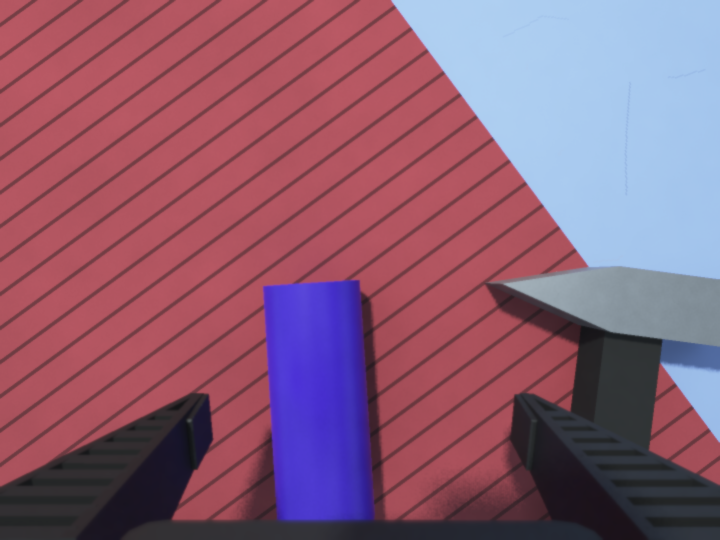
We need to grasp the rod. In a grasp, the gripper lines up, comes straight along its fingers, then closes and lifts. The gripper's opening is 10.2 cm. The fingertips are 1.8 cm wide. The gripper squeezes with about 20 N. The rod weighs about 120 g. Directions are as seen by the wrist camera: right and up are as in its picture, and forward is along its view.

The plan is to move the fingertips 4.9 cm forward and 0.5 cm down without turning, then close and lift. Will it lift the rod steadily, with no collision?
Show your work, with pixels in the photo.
Open fingertips: [247, 390] and [473, 391]
Their height above the table: 1.0 cm
Way in: clear.
The fingers overlap it by 3.4 cm from their tips.
Width at the pads: 4.0 cm
Once gripped, the pads press on it head-on.
Weight: about 120 g
Center of mass: [319, 399]
The pads can hold that.
Answer: Yes
